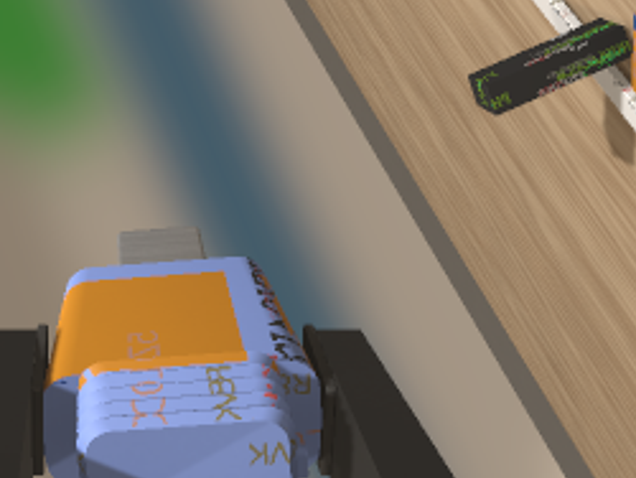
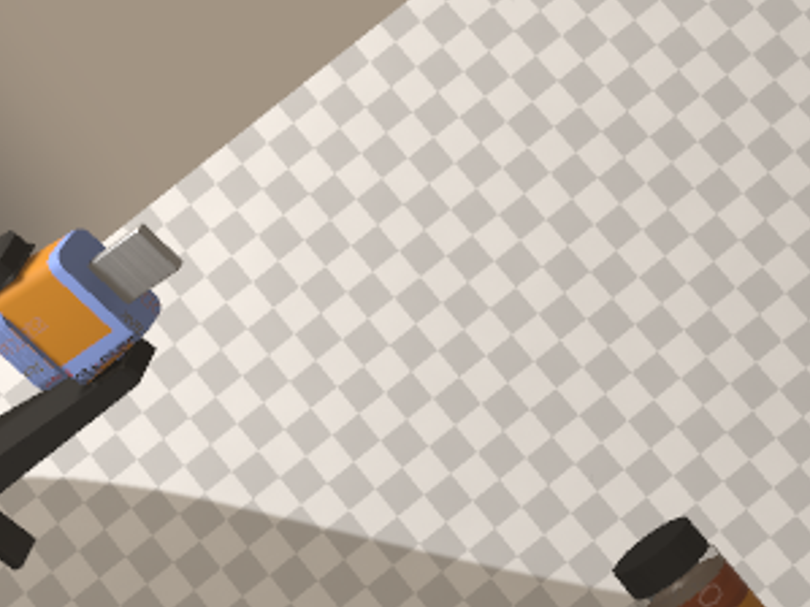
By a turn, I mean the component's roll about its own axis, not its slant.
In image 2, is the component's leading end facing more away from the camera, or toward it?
toward
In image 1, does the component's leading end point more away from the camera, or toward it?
away
